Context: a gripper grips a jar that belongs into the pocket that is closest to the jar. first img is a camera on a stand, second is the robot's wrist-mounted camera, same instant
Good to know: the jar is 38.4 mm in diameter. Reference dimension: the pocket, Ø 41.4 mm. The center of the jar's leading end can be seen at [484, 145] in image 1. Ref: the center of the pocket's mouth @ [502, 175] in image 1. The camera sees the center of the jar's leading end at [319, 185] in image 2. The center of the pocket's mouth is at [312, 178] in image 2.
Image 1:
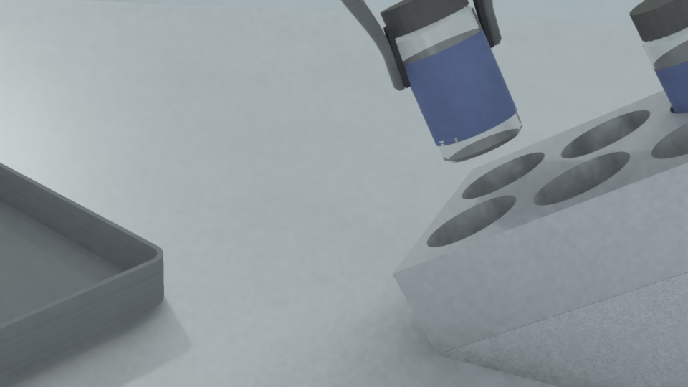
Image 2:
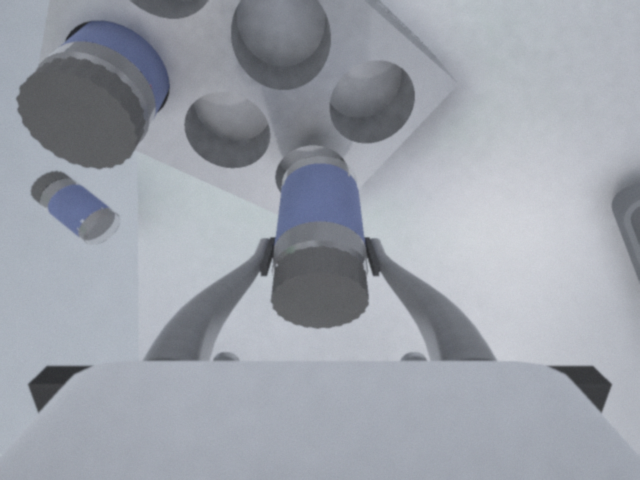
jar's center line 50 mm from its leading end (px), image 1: [438, 41]
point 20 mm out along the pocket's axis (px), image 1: [482, 136]
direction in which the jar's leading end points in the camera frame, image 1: [0.41, 0.89, 0.18]
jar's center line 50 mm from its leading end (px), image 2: [319, 259]
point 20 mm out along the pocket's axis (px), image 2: [314, 201]
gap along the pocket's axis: 18 mm
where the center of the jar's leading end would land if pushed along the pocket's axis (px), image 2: [317, 165]
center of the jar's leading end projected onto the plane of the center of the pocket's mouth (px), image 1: [502, 180]
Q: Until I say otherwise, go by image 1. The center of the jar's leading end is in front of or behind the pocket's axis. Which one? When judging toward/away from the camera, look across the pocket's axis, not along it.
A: in front
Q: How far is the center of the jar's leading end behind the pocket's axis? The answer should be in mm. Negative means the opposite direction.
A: -9
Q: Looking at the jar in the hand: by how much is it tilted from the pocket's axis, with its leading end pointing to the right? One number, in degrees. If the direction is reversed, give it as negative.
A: -4.4
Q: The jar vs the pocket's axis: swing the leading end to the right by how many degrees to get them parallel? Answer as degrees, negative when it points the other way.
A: 4.4
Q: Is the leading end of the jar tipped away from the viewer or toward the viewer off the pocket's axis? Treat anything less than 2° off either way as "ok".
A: ok
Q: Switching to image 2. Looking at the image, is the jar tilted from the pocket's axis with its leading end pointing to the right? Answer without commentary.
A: yes
